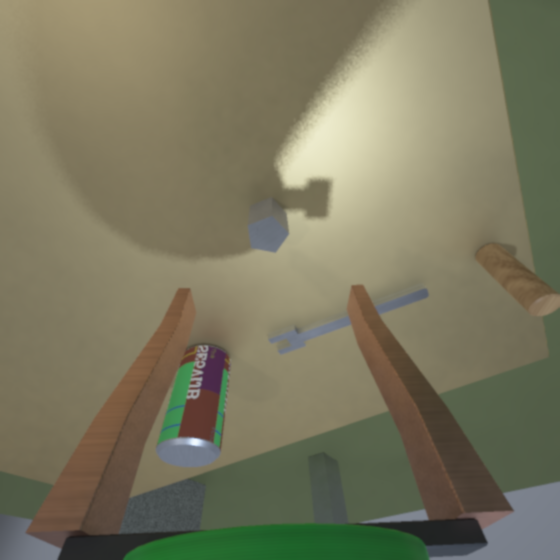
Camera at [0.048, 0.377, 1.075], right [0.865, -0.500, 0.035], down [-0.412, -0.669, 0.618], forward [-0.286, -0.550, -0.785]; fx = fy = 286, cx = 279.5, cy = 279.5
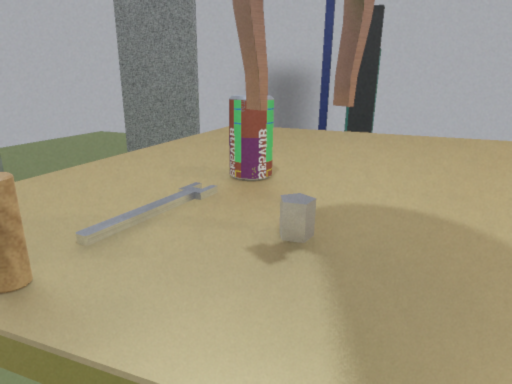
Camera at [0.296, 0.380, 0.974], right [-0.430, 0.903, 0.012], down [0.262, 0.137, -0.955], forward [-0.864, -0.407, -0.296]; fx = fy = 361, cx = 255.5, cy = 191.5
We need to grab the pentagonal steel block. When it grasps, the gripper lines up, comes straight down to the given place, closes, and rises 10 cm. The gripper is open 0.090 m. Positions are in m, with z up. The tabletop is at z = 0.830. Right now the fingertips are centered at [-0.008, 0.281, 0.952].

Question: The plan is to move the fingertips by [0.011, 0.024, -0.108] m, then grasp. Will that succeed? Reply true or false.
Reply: false
